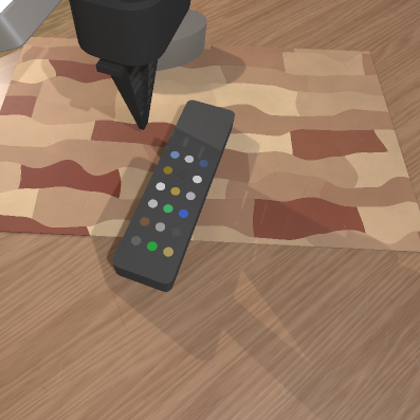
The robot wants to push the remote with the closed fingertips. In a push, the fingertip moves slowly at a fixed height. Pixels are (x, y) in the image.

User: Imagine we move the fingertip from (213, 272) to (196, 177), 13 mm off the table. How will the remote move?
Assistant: It slides along with almost no turn.
